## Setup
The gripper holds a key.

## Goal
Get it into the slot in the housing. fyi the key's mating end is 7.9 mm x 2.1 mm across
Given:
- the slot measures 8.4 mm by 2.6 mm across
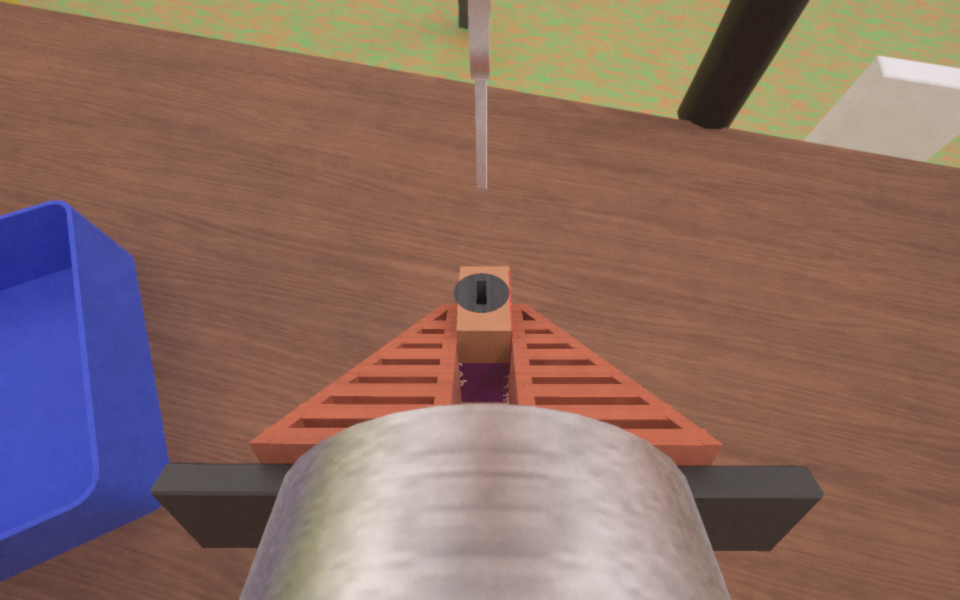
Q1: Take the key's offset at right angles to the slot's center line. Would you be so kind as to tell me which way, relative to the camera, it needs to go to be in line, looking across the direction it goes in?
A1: Toward the camera
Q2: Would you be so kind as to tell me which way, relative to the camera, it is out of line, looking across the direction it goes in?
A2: Away from the camera
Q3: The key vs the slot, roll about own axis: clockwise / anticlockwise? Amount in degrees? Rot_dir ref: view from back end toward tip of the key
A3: Clockwise, 1°
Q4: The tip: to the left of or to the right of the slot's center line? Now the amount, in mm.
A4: Right, 0.3 mm
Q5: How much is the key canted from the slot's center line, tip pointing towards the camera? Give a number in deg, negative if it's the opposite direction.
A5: -3
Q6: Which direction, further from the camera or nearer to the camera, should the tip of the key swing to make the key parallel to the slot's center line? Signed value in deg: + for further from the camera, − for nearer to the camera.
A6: -3
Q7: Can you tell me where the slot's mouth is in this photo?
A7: (481, 292)
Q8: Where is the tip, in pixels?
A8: (482, 189)
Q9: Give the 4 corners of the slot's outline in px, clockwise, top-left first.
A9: (476, 280), (486, 280), (486, 304), (476, 304)
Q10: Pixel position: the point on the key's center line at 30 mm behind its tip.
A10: (481, 42)
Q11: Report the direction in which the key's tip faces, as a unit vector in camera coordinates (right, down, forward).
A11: [0.01, 0.66, 0.75]
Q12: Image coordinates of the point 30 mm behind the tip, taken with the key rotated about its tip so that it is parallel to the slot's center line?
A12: (481, 39)
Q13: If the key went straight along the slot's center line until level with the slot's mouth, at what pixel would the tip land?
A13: (482, 268)
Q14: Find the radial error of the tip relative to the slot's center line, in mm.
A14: 8.8 mm
